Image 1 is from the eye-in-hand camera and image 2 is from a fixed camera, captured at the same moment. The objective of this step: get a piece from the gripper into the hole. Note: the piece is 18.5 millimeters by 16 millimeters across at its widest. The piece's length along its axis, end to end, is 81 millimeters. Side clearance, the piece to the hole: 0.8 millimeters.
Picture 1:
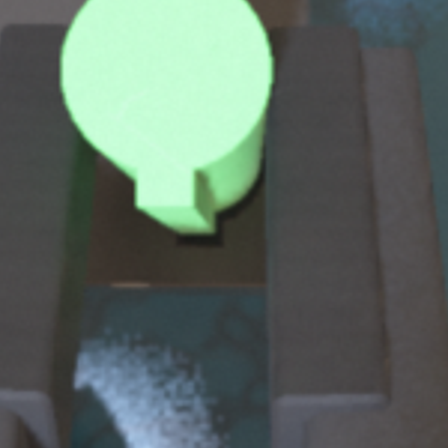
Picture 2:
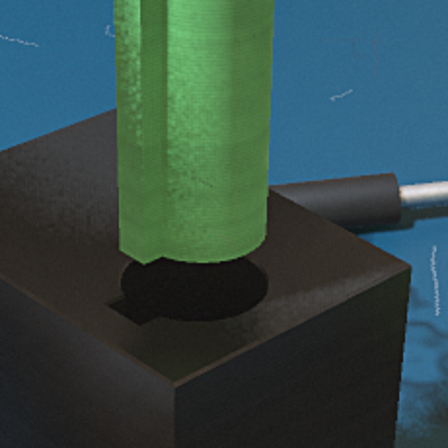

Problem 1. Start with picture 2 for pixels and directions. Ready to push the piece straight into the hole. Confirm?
Yes. It's lined up and straight, so push it straight in.
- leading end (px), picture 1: [198, 151]
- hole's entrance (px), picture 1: [199, 160]
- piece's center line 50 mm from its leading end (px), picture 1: [182, 111]
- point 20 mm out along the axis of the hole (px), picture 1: [194, 148]
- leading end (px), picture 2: [198, 227]
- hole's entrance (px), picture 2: [194, 280]
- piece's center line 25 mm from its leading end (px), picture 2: [200, 26]
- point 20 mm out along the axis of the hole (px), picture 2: [195, 128]
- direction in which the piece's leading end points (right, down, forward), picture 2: [-0.09, 0.75, 0.65]
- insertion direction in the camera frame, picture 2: [-0.09, 0.75, 0.65]
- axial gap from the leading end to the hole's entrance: 7.1 mm
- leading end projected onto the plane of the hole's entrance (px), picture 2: [198, 279]
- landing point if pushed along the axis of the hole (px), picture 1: [199, 155]
